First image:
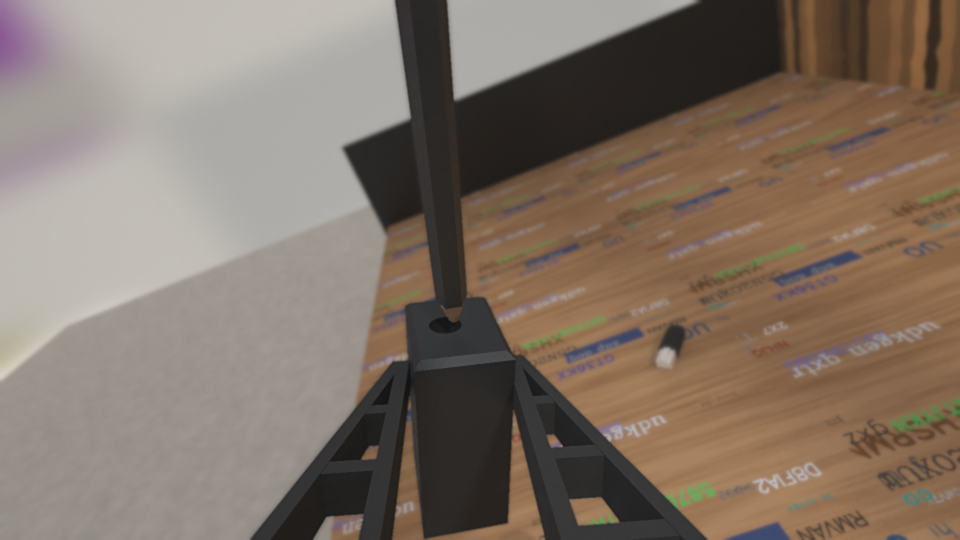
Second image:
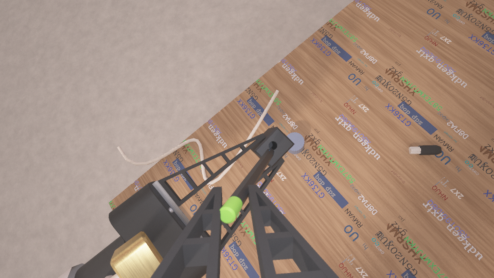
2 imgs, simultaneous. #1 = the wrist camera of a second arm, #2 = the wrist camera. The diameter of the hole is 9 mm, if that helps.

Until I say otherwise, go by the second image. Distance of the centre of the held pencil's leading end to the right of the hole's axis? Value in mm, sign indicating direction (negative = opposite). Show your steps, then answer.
Leading end at (272, 149), hole at (272, 145)
Gap along the axis ≈ 1.8 mm
Pushed straight in, it lands at (271, 149)
Its miss has a component of 1.1 px to the left
Scale that way ≈ 0.98 px/mm
Offset = 1.1 / 0.98 = 1.1 mm
=> -1.1
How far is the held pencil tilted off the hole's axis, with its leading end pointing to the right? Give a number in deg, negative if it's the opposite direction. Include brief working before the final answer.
Leading end at (272, 149)
50 mm back along its center line: (263, 162)
If it were straight, that would be at (282, 153)
The difference has a component of 19.0 px to the left
At about 1.23 px/mm, that's 19.0 / 1.23 = 15.4 mm
Its rear end leans asin(15.4 / 50) = 18° that way, so its leading end points to the right
=> 18
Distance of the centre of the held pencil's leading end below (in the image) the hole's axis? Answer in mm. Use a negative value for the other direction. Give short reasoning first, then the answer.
Leading end at (272, 149), hole at (272, 145)
Gap along the axis ≈ 1.8 mm
Pushed straight in, it lands at (271, 149)
Its miss has a component of 4.0 px toward the bottom of the picture
Scale that way ≈ 0.99 px/mm
Offset = 4.0 / 0.99 = 4.0 mm
=> 4.0
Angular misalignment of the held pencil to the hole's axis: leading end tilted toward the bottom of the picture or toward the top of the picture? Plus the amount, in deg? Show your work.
Leading end at (272, 149)
50 mm back along its center line: (263, 162)
If it were straight, that would be at (282, 153)
The difference has a component of 10.2 px toward the bottom of the picture
At about 1.25 px/mm, that's 10.2 / 1.25 = 8.2 mm
Its rear end leans asin(8.2 / 50) = 9° that way, so its leading end points toward the top of the picture
=> 9 degrees up
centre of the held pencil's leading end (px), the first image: (454, 325)
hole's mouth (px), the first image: (445, 325)
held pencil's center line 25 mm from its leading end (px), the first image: (447, 257)
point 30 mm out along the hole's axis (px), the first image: (442, 221)
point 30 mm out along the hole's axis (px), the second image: (278, 146)
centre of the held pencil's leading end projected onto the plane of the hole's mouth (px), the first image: (454, 331)
